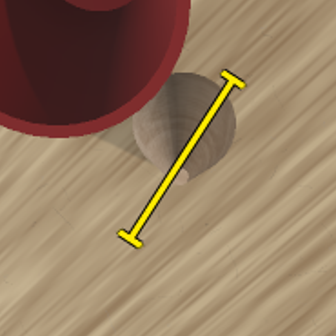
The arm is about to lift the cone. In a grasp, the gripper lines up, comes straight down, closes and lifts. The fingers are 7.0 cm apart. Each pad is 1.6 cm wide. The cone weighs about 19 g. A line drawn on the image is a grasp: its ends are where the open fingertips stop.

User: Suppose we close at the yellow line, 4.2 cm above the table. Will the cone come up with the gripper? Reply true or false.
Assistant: true
